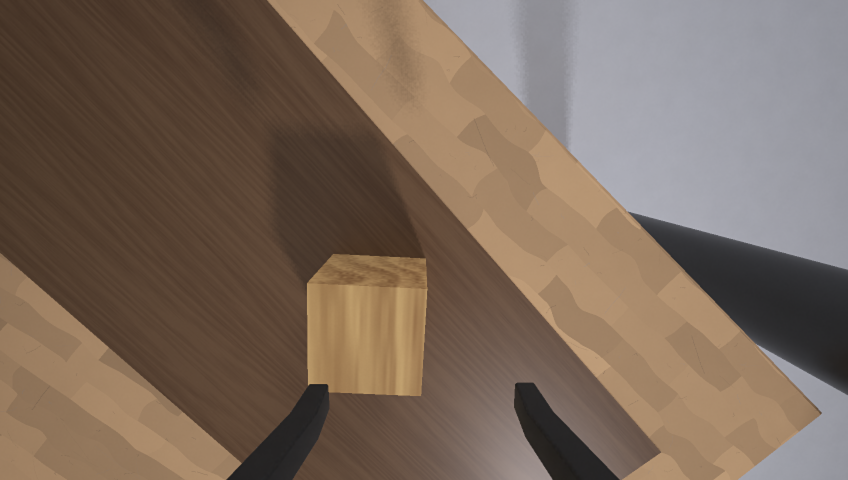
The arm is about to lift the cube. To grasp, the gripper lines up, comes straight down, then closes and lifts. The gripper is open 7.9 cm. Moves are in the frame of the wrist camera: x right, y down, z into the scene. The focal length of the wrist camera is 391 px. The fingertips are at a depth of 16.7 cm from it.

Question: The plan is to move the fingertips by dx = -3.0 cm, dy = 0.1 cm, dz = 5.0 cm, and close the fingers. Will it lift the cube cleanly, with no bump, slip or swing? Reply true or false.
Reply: true

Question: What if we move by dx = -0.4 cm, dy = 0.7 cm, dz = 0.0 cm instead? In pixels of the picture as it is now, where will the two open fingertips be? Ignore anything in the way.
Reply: [319, 412] and [505, 411]

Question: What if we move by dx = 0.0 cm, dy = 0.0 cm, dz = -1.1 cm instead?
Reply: [322, 407] and [520, 406]

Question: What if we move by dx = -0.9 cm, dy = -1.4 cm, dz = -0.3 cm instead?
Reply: [304, 367] and [493, 366]

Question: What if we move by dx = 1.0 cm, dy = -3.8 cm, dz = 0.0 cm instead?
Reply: [351, 306] and [537, 305]
